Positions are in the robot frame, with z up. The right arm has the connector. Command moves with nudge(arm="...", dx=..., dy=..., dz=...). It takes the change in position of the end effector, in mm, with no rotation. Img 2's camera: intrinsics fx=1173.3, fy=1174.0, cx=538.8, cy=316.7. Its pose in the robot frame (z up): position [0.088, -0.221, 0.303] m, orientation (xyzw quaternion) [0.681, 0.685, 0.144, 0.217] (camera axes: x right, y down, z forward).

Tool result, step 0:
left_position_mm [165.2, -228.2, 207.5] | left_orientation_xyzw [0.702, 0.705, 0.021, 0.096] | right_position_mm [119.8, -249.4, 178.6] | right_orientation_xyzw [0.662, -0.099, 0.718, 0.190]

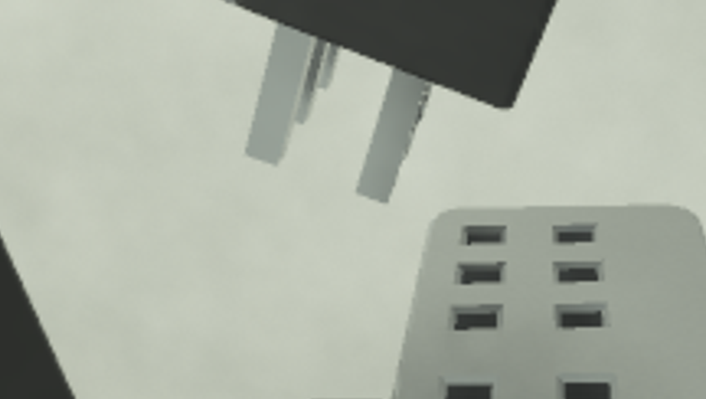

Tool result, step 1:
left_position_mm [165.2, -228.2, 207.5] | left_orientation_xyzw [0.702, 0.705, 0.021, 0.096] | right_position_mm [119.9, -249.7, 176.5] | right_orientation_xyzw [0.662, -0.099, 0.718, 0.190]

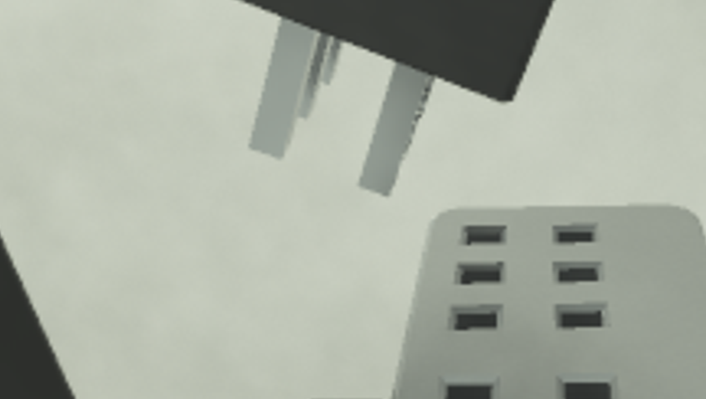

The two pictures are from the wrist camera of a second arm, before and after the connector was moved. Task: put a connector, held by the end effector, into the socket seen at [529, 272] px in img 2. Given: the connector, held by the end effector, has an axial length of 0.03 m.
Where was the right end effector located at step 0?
[119.8, -249.4, 178.6]
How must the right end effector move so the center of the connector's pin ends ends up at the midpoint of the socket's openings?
nudge(arm="right", dx=18.2, dy=21.2, dz=0.4)
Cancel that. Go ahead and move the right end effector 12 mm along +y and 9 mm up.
nudge(arm="right", dx=0.0, dy=12.0, dz=9.0)
